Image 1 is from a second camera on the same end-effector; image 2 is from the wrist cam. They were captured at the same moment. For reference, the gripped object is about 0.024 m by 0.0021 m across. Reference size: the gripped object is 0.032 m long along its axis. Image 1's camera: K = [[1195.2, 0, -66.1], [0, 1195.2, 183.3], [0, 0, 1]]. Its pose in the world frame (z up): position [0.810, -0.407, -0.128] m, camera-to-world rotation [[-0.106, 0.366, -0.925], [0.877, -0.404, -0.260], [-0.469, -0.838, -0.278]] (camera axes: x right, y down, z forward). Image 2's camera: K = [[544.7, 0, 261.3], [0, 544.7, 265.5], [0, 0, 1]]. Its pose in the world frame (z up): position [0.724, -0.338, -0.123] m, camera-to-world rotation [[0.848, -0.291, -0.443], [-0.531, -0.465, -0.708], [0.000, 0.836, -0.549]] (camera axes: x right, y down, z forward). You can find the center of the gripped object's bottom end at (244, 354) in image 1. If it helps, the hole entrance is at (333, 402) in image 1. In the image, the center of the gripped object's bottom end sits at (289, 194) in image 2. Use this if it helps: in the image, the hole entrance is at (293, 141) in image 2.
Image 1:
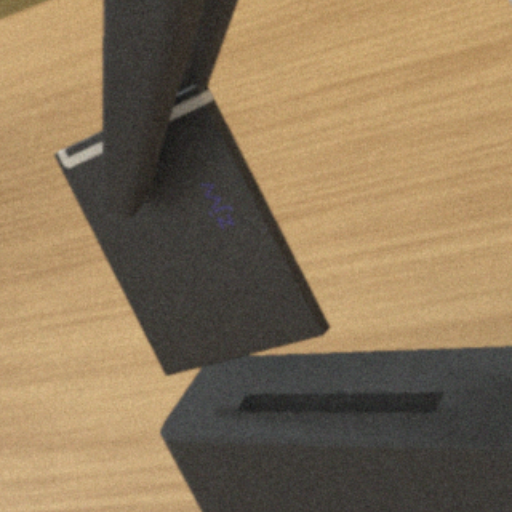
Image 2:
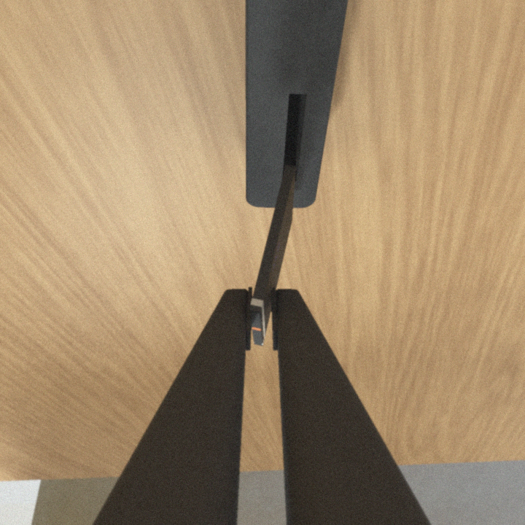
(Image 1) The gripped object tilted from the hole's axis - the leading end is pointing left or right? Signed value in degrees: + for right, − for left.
1
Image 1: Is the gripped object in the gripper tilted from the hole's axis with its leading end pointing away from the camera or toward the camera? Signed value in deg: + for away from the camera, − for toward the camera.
-17
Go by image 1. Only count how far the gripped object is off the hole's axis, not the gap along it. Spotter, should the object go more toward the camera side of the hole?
Yes
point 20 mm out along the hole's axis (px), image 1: (267, 262)
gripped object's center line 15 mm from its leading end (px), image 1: (188, 243)
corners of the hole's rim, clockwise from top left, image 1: (246, 394), (444, 392), (435, 412), (234, 412)
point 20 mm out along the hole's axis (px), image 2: (296, 214)
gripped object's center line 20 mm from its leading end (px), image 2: (269, 276)
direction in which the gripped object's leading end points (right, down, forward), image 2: [0.22, -0.90, 0.37]
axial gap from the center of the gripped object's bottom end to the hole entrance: 7 mm
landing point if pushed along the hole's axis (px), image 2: (288, 171)
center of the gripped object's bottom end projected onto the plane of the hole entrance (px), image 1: (267, 400)
